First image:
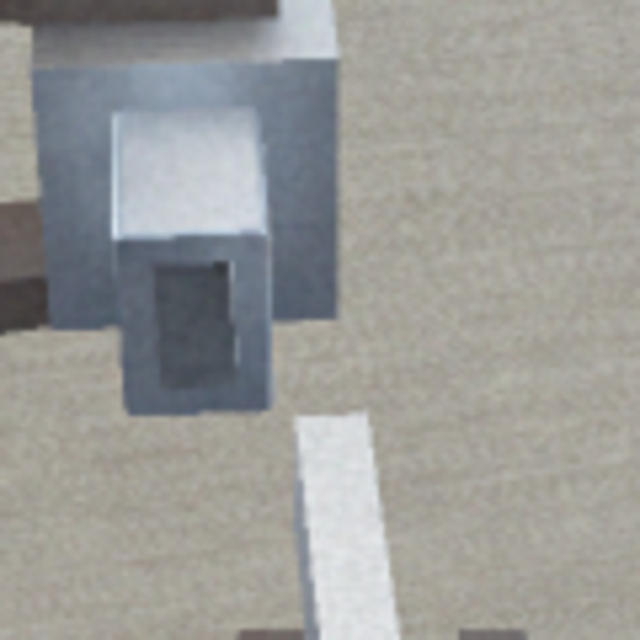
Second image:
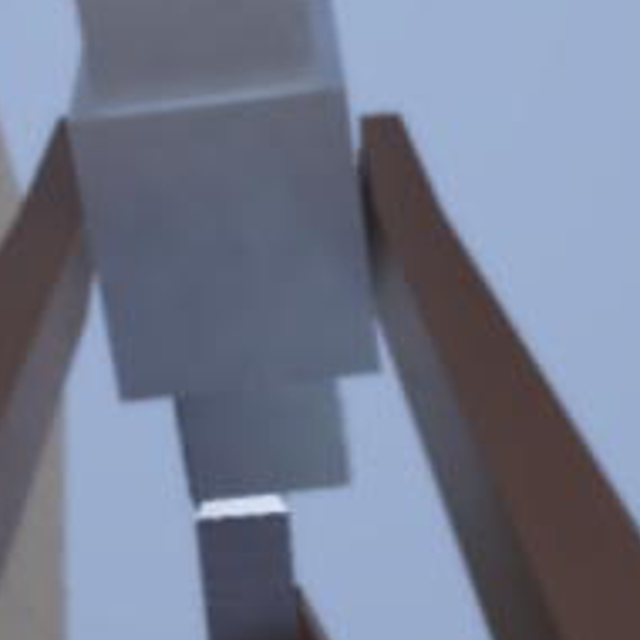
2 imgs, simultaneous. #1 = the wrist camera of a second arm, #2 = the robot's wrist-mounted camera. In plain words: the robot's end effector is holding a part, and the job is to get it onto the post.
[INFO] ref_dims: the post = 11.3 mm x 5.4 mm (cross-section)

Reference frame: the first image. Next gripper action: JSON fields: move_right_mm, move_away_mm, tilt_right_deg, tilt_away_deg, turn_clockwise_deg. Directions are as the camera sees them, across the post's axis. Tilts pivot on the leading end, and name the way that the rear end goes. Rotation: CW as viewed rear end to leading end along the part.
{"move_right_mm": 9.4, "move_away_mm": 4.8, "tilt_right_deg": -1, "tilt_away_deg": -3, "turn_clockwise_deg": -1}
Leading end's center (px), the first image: [195, 326]
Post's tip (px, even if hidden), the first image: [328, 459]
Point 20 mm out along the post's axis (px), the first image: [309, 299]
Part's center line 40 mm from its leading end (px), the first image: [185, 76]
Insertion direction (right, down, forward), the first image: [0.08, 0.62, -0.78]
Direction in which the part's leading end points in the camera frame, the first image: [0.07, 0.58, -0.81]
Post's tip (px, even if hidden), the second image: [240, 490]
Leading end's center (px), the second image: [271, 460]
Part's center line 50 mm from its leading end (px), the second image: [208, 56]
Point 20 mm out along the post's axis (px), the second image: [227, 350]
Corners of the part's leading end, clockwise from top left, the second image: [192, 434], [347, 417], [355, 487], [190, 505]
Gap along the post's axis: 11.9 mm
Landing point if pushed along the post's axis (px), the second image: [278, 544]
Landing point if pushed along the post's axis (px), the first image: [202, 424]
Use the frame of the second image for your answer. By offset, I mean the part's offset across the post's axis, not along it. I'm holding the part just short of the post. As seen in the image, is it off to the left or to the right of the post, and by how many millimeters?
To the right, 3.9 mm
